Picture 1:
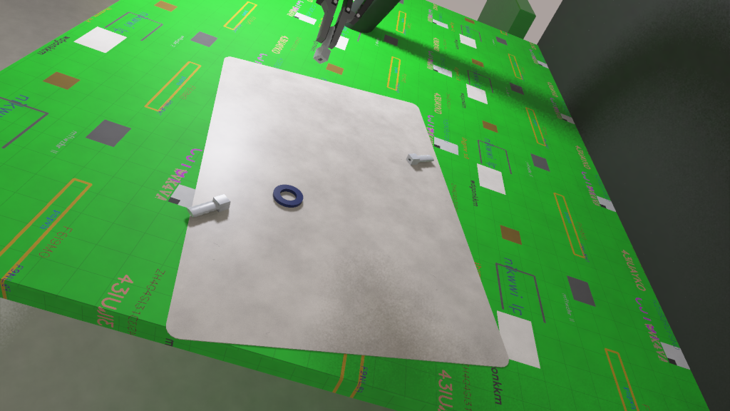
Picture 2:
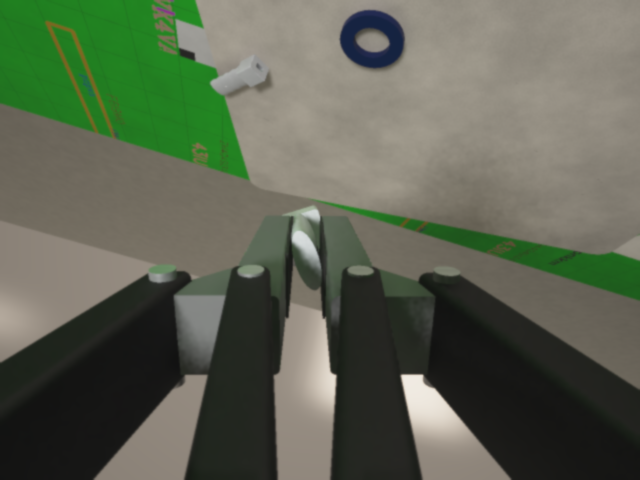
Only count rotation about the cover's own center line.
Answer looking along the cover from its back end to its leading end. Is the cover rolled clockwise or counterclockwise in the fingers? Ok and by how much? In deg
Counterclockwise, 18°
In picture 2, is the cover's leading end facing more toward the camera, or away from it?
Away
